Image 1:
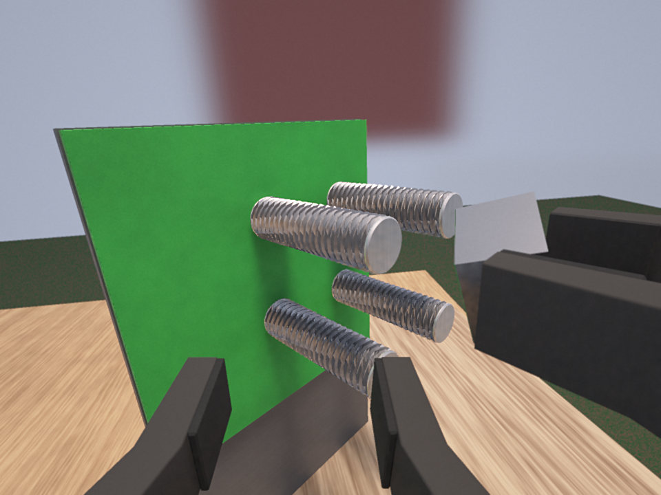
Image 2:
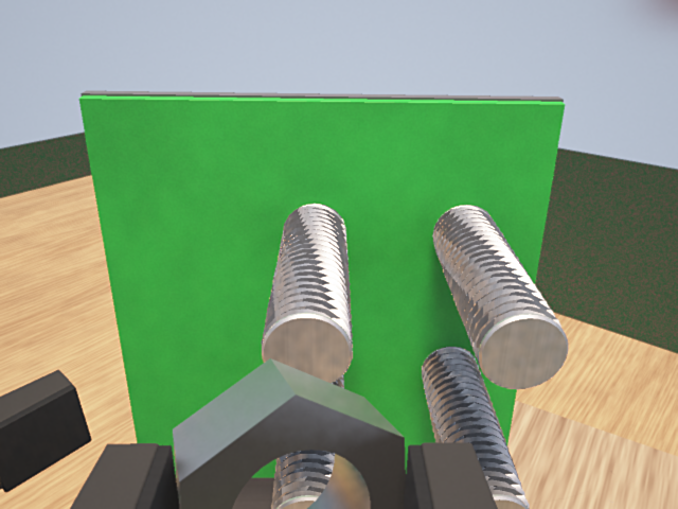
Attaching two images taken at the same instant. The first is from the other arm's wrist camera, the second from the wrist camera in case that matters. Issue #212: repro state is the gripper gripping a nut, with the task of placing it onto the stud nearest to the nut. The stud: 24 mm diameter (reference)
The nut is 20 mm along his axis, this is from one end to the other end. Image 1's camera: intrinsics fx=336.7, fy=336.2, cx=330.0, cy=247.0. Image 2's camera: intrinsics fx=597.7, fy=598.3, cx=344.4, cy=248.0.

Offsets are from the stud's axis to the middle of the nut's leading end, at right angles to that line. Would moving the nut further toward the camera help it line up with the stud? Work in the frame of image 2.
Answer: Yes

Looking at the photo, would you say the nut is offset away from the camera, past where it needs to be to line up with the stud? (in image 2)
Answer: Yes

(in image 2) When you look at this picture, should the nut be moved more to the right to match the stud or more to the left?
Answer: right

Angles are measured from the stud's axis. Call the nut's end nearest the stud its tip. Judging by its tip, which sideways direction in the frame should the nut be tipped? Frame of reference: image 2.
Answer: Right

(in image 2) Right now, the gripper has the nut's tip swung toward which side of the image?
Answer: Left

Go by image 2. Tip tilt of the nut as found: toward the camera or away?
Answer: As found, the tip is tilted 19° away from the camera.

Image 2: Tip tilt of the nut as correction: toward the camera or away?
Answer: As correction, the tip should be tilted 19° toward the camera.

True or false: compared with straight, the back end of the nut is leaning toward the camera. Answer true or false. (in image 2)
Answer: true
